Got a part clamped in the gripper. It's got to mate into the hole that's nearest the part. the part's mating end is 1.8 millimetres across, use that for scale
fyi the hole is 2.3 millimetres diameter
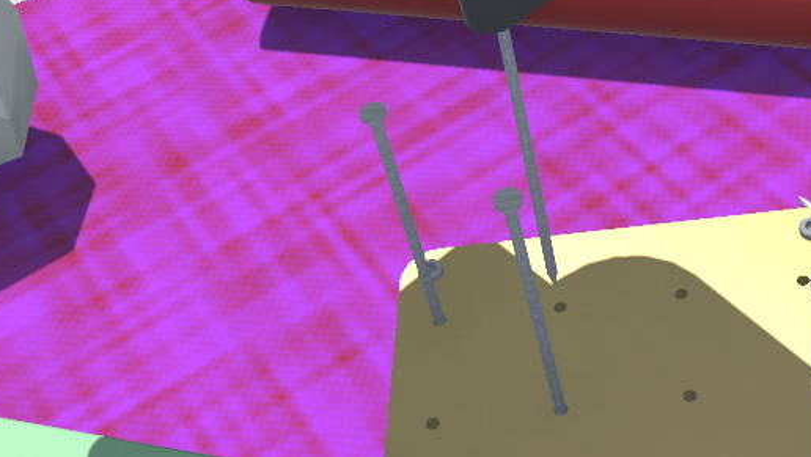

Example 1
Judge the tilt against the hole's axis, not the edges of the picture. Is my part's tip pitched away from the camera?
No.

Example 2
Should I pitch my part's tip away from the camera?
Yes.

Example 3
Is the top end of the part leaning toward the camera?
No
